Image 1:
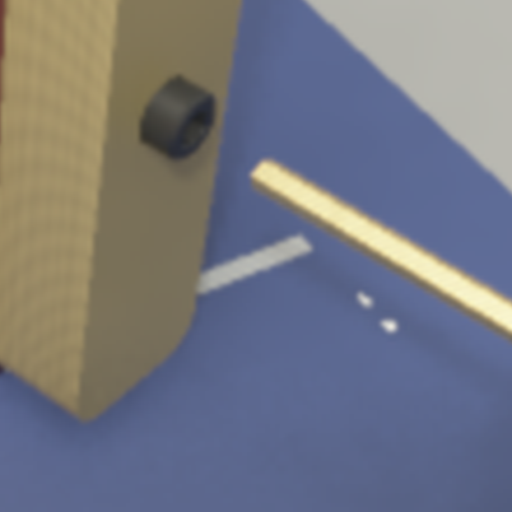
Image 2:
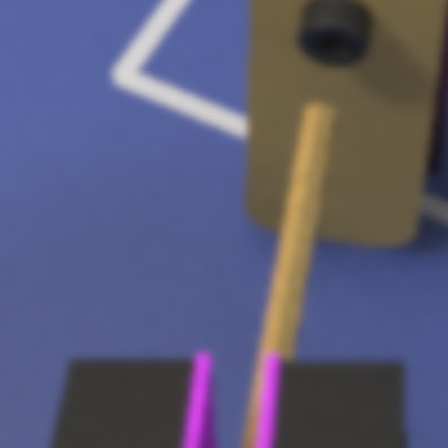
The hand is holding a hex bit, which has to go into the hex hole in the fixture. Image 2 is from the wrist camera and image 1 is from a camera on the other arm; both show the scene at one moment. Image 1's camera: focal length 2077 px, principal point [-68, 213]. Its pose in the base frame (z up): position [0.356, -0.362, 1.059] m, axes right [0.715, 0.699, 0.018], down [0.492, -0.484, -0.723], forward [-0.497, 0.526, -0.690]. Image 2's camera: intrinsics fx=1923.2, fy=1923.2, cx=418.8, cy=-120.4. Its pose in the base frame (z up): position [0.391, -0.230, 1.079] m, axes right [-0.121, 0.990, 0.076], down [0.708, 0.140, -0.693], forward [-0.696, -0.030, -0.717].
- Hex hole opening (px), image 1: [195, 128]
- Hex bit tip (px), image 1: [260, 172]
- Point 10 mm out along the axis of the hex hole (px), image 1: [284, 181]
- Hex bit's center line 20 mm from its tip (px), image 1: [449, 284]
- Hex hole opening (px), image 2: [332, 47]
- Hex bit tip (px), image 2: [320, 111]
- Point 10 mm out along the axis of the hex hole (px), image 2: [317, 130]
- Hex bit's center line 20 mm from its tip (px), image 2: [287, 295]
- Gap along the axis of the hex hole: 0.0074 m
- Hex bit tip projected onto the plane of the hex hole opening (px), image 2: [331, 50]
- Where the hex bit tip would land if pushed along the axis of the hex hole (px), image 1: [194, 133]
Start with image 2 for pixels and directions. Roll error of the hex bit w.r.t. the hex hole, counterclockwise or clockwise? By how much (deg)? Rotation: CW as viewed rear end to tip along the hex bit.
Can't tell exactly from this view: somewhere between 25° clockwise and 15° counterclockwise. A closer look or another angle would help.
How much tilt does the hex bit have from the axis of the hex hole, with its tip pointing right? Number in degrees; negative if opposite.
0
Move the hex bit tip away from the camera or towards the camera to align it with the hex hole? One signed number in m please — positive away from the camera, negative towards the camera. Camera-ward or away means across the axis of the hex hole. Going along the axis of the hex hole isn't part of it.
-0.0006
